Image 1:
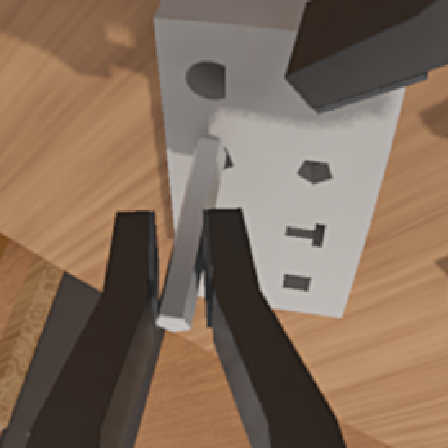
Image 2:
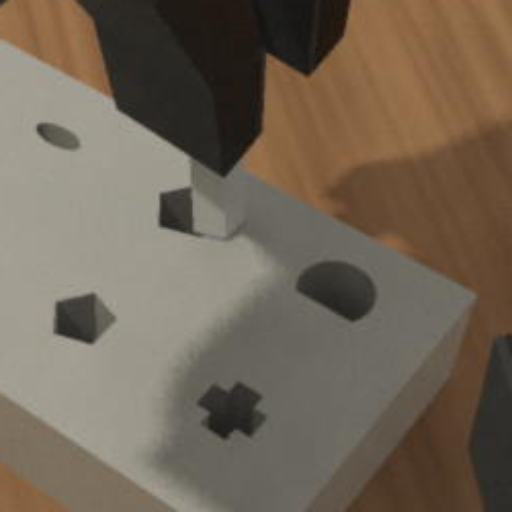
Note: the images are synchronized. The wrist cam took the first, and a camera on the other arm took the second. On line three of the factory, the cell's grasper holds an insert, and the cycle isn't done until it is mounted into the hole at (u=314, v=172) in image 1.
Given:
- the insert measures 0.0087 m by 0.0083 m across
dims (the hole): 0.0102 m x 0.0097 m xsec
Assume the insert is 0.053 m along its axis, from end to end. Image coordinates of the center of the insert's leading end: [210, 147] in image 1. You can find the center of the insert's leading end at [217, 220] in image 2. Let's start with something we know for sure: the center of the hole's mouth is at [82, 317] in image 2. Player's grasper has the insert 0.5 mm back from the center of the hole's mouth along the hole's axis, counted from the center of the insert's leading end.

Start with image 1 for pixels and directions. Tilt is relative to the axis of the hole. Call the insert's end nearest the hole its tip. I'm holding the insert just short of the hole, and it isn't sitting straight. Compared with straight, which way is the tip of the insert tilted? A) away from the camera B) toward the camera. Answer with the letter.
B

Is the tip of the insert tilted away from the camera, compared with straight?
No

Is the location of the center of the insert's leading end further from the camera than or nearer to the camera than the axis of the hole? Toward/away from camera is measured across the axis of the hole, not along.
nearer

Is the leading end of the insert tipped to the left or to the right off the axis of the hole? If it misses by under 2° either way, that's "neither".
neither
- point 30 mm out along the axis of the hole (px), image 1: [303, 262]
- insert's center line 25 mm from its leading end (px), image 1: [193, 224]
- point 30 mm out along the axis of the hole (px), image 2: [76, 183]
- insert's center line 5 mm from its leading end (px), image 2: [216, 198]
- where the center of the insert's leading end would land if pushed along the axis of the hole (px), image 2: [216, 222]
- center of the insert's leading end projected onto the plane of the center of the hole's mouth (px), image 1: [210, 146]

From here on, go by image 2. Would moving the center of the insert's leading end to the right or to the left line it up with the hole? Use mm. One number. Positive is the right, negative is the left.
-21.1
